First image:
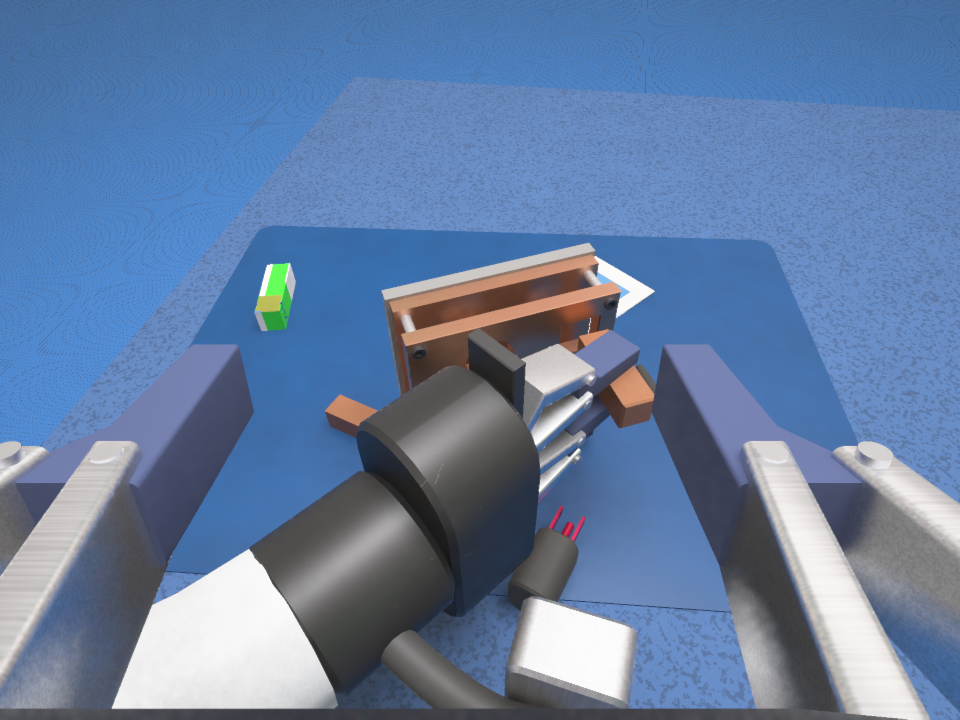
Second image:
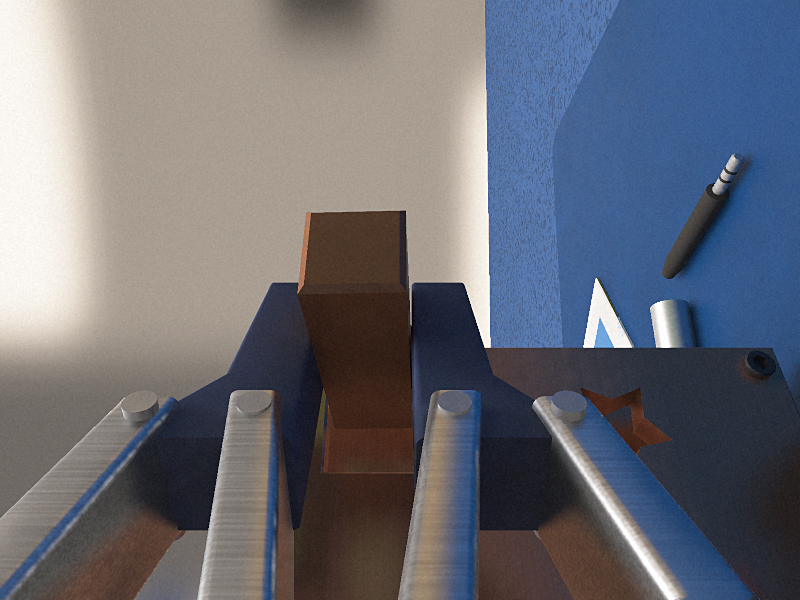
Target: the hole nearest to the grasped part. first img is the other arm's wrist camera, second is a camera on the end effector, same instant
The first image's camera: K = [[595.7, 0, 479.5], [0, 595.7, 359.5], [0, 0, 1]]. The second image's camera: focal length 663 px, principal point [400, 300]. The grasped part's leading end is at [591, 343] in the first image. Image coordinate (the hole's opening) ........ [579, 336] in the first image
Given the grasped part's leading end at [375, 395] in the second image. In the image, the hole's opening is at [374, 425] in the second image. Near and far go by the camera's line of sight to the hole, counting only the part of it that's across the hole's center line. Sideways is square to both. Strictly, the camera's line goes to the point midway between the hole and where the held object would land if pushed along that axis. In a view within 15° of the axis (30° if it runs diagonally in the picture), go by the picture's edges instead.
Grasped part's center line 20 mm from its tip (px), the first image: [608, 370]
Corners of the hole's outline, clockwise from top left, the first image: [562, 326], [599, 316], [595, 345], [559, 355]
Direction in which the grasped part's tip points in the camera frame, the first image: [-0.29, -0.66, 0.69]
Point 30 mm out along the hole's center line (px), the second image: [369, 348]
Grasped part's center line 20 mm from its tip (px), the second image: [368, 346]
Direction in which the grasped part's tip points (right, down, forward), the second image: [0.04, 0.57, 0.82]
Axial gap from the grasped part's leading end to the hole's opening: 6.2 mm
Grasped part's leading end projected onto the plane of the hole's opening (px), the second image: [376, 409]
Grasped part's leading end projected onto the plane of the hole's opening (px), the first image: [585, 335]
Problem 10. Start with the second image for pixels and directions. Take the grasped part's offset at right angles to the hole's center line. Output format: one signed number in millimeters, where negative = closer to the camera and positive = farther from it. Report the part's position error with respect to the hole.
3.6
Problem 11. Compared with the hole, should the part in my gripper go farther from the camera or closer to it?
It should go closer to the camera.
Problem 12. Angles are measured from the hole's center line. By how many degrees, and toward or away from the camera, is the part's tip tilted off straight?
2 degrees, away from the camera.
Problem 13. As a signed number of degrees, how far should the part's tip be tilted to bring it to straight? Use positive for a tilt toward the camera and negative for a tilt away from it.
+2°
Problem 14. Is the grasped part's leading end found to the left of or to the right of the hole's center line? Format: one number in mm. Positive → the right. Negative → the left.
0.6
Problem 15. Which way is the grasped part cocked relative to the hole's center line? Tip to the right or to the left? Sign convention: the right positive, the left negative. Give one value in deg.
2
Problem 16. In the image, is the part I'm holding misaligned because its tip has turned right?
Yes
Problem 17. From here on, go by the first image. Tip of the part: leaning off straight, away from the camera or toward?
Away
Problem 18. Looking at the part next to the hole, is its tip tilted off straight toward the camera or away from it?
Its tip is tilted off away from the camera.
